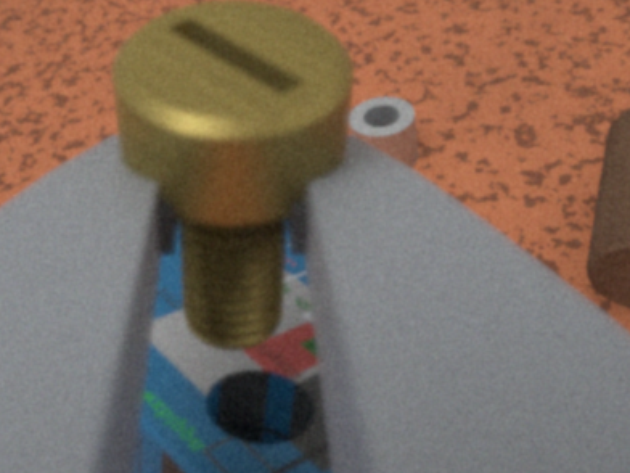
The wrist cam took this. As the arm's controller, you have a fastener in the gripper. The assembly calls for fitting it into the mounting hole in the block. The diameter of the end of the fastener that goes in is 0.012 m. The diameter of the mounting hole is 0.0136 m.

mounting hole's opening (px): [260, 405]
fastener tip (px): [232, 314]
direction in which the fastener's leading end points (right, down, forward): [0.00, 0.77, 0.64]
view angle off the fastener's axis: 41°
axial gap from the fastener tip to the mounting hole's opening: 1.23 cm
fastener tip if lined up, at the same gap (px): [269, 324]
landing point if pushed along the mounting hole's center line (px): [225, 394]
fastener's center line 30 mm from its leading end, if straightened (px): [254, 78]
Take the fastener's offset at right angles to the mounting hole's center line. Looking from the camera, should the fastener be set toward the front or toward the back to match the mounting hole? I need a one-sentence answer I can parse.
It should be set toward the front.
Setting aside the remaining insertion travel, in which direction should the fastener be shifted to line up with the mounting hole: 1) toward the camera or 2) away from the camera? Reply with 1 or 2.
1
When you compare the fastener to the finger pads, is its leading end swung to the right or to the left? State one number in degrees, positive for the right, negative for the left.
0
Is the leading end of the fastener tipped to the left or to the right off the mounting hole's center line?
right
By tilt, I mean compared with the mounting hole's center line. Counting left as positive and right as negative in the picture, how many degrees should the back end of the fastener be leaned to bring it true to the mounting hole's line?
-3°
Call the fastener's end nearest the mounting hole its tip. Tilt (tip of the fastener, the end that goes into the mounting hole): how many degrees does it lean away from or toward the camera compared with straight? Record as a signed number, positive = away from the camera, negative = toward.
13°
